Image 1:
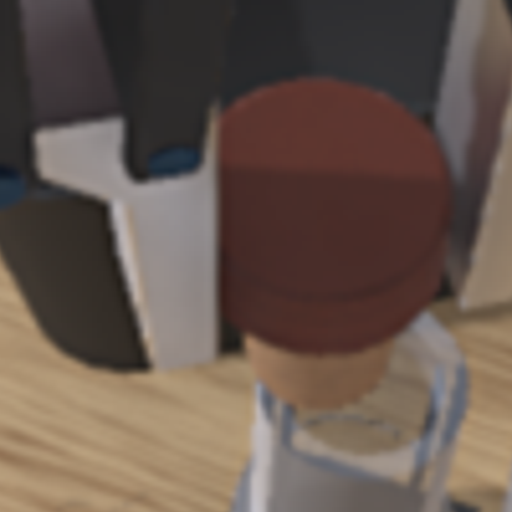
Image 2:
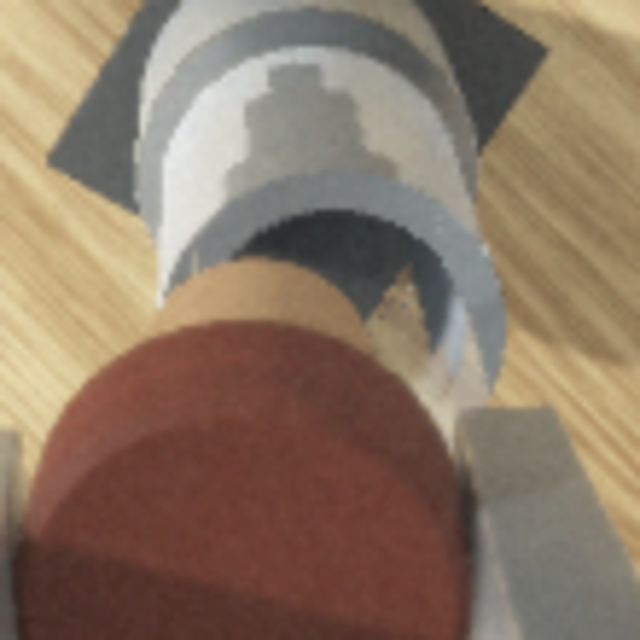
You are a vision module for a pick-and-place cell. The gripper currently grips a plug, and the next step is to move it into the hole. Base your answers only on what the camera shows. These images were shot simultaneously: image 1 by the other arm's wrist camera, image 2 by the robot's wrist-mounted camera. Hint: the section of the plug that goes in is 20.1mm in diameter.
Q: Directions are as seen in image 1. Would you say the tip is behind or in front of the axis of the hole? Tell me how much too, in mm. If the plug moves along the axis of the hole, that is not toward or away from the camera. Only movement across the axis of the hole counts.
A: in front, 1 mm

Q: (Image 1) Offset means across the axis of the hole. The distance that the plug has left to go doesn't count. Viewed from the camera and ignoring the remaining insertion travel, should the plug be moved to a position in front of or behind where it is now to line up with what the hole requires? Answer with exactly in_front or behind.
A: behind

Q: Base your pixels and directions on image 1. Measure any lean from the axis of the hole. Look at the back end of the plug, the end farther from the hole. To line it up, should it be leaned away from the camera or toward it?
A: Away

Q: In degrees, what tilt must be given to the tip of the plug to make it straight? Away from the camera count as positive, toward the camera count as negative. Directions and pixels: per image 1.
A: -2°
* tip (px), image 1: (320, 347)
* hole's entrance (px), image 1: (364, 382)
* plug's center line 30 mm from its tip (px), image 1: (322, 225)
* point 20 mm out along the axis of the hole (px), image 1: (377, 307)
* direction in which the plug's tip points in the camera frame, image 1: [-0.17, 0.40, 0.90]
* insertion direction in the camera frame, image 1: [-0.21, 0.42, 0.88]
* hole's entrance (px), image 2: (332, 336)
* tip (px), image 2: (256, 370)
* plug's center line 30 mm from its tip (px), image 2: (244, 551)
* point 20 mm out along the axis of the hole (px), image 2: (347, 436)
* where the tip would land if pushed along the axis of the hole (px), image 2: (253, 323)
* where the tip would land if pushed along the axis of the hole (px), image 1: (316, 383)

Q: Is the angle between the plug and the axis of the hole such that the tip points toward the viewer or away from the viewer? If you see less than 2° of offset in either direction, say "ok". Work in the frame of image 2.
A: ok
